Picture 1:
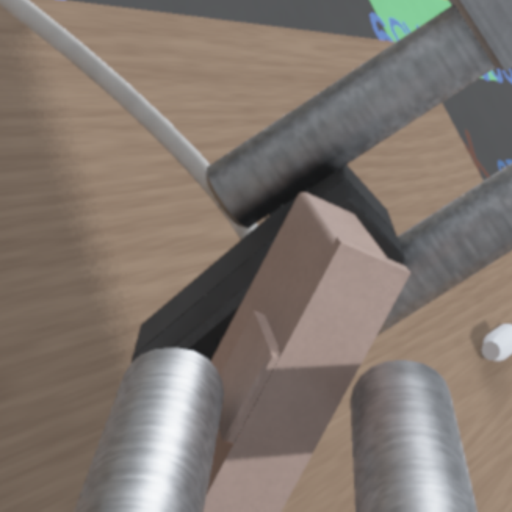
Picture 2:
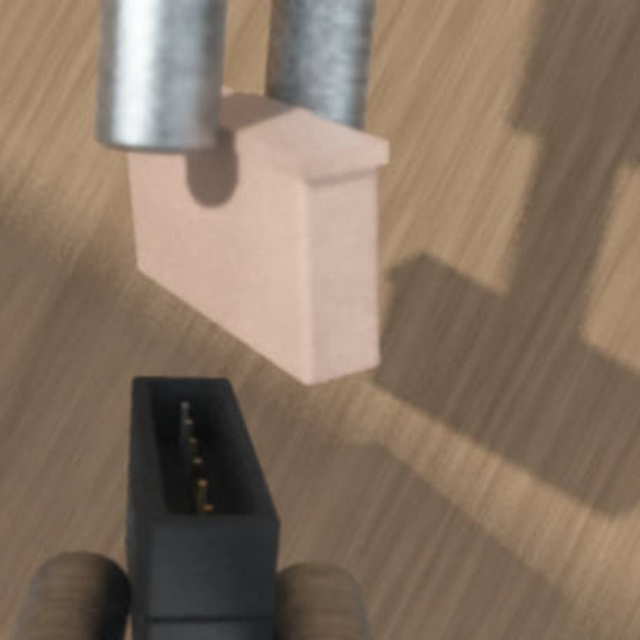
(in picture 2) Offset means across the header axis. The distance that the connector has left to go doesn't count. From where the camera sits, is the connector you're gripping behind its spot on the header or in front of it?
In front
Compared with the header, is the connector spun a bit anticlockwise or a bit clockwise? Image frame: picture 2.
anticlockwise
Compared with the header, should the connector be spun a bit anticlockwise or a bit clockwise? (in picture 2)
clockwise
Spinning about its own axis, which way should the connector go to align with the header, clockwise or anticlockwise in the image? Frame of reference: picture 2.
It should go clockwise.
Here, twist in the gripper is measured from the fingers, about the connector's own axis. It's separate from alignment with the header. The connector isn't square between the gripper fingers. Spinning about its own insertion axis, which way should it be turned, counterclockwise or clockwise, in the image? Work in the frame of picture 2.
counterclockwise
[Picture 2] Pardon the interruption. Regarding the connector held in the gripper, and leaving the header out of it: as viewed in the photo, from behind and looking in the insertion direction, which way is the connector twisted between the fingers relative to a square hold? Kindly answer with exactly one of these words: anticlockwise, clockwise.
clockwise
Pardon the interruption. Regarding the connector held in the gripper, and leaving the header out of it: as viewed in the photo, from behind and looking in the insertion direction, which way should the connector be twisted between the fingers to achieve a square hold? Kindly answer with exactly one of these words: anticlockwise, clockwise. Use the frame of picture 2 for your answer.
anticlockwise
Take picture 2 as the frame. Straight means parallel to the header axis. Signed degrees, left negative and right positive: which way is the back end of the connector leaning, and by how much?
-7°
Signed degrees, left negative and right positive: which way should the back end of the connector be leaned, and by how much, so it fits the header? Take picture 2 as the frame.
+7°
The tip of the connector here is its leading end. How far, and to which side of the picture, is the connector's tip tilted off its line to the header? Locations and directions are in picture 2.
7° to the right
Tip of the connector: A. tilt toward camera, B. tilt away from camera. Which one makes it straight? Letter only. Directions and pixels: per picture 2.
A
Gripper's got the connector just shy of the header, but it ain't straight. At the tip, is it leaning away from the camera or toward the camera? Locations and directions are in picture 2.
Away
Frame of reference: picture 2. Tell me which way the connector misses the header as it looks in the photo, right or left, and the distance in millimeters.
Right, 4.6 millimeters
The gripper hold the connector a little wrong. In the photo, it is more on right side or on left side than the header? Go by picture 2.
Right side
